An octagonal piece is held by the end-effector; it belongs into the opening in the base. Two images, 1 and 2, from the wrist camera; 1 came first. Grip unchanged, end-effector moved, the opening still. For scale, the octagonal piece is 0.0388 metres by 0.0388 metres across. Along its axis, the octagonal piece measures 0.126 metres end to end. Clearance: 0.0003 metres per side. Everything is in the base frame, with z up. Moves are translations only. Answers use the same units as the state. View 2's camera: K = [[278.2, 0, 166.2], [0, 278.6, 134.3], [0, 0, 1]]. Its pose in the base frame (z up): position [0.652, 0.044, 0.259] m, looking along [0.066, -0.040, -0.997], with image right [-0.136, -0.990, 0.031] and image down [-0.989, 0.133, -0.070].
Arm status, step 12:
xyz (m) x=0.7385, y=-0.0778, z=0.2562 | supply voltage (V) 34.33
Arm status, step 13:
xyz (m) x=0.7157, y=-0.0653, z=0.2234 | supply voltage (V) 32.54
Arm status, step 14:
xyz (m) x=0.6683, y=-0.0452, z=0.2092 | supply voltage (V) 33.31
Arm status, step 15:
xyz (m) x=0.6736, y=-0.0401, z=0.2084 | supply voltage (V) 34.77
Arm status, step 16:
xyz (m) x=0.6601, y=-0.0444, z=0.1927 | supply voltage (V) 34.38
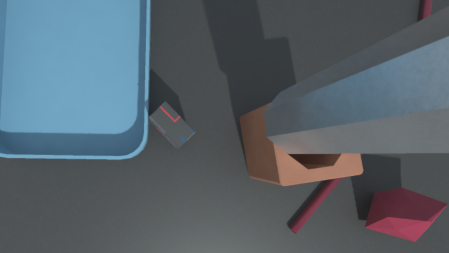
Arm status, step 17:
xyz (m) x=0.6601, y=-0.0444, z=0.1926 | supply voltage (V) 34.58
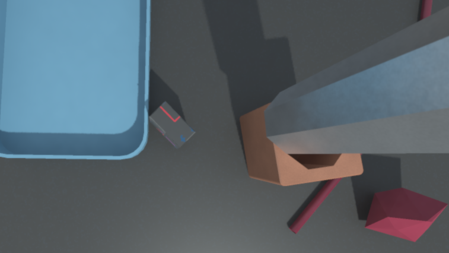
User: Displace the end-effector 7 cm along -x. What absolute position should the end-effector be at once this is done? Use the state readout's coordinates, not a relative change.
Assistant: x=0.5901, y=-0.0444, z=0.1926
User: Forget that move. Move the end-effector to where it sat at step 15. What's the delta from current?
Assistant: x=0.0135, y=0.0043, z=0.0158
